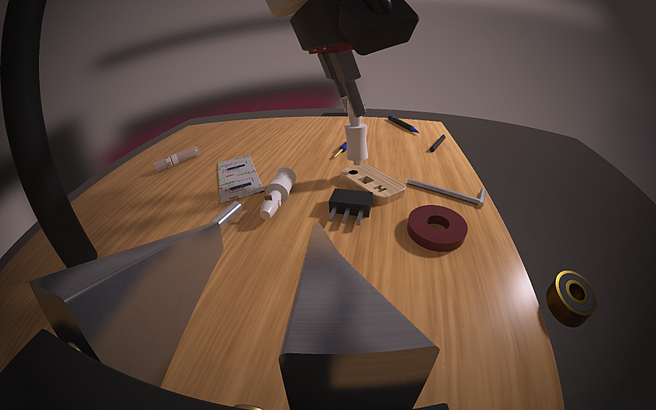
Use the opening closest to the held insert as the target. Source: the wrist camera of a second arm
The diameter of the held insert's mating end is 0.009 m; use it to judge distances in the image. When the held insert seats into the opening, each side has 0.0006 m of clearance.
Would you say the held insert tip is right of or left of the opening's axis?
right

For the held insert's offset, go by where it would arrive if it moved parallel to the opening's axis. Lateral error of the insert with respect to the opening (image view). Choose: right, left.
Right

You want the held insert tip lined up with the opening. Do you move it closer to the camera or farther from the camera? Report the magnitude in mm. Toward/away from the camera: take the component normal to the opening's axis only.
Unclear from this view: probably between 8.0 mm closer and 3.0 mm farther. A closer look or another angle would help.

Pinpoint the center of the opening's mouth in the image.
[353, 172]

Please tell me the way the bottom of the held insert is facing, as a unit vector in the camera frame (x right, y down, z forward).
[0.09, 0.86, 0.50]

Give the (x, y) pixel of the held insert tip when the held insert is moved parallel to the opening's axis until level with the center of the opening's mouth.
[357, 172]
